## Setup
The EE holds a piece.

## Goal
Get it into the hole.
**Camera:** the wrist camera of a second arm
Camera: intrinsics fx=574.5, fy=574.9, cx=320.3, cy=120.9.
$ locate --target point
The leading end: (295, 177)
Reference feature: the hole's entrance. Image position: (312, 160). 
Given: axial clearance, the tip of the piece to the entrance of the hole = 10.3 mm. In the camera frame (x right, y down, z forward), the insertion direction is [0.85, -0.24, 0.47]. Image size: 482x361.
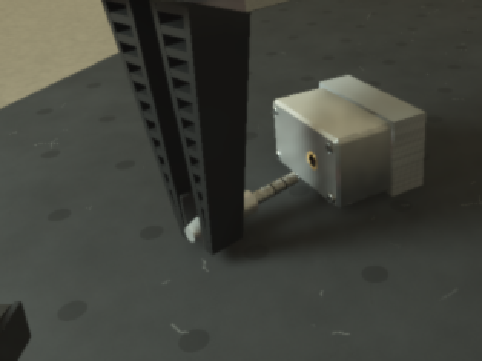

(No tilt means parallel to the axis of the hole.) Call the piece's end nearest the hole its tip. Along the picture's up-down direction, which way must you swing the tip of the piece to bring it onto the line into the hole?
Downward
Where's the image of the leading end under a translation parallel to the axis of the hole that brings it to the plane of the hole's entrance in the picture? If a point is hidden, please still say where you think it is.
(312, 171)
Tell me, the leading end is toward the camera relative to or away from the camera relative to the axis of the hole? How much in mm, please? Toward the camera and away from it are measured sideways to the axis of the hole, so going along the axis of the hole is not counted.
4 mm away
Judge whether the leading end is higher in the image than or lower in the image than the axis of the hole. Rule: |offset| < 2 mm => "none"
Lower
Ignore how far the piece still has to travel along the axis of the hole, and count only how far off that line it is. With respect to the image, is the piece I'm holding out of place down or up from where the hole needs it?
down
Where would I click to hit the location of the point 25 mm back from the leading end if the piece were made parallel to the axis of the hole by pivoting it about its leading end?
(251, 191)
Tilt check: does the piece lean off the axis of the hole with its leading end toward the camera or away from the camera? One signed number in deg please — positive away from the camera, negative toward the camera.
12
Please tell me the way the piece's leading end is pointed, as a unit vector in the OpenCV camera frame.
[0.69, -0.33, 0.64]
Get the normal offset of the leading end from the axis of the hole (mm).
6
